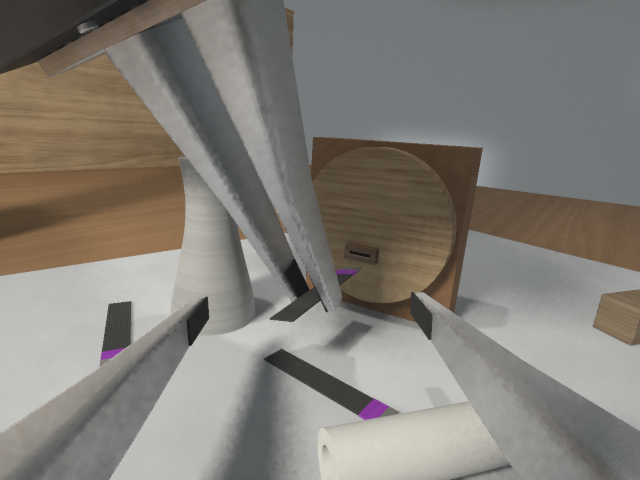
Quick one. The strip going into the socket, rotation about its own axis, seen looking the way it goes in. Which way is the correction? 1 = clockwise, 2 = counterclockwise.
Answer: 1
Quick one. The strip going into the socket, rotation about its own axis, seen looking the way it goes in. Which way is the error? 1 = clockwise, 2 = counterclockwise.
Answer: 2
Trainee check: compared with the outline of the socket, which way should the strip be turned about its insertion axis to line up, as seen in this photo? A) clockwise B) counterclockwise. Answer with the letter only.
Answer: A
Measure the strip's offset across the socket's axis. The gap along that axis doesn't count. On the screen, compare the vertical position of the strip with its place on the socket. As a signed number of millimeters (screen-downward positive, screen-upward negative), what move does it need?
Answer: -4 mm
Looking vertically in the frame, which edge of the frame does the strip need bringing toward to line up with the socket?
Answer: The top edge
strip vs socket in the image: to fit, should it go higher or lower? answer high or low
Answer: high
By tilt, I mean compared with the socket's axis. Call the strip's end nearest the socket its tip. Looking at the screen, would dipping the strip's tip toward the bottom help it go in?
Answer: Yes
